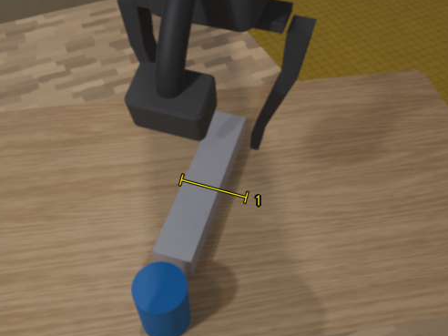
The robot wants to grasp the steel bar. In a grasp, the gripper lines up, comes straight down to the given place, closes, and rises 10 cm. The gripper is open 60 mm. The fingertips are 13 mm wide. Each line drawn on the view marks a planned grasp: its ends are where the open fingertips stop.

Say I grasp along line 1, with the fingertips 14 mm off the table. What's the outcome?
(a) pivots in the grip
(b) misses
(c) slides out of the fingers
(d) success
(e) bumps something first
d
